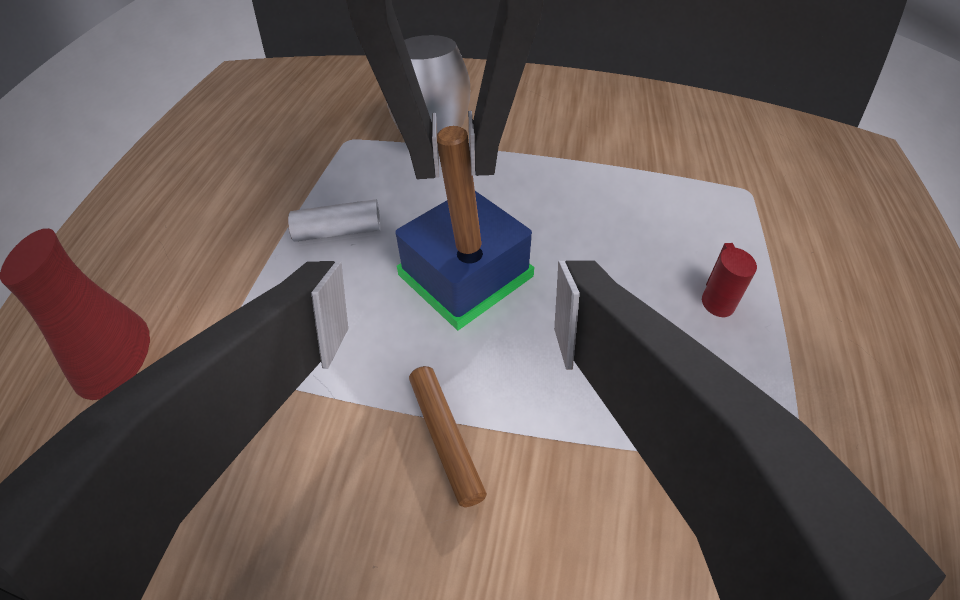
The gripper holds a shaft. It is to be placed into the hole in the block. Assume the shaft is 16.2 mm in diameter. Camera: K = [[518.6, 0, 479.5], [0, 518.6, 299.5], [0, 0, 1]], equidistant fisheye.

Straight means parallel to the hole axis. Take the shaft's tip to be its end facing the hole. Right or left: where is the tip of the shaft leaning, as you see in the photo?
right
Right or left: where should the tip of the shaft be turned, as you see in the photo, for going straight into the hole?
left
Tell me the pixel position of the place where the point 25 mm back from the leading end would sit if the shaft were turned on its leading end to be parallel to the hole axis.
[467, 215]
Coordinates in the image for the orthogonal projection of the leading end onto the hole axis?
[469, 247]
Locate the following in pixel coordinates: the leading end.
[468, 245]
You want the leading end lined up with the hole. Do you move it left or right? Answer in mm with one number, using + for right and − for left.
0.4
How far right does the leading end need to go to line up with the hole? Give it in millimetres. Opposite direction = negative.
0.4
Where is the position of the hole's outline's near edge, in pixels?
[470, 263]
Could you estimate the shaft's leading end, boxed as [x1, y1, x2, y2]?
[458, 237, 479, 253]
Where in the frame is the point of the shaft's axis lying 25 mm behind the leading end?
[464, 218]
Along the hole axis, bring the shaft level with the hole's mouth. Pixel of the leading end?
[469, 251]
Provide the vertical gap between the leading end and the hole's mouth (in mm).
5.8
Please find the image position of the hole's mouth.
[469, 253]
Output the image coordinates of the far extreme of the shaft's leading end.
[468, 237]
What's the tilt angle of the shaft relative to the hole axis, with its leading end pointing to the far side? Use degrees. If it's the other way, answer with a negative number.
5
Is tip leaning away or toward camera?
away
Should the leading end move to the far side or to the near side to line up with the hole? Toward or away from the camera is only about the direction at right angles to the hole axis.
near side
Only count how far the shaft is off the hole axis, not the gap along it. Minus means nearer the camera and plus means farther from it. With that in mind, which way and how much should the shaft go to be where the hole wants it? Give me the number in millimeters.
-1.9 mm
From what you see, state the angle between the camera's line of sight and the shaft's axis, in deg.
41
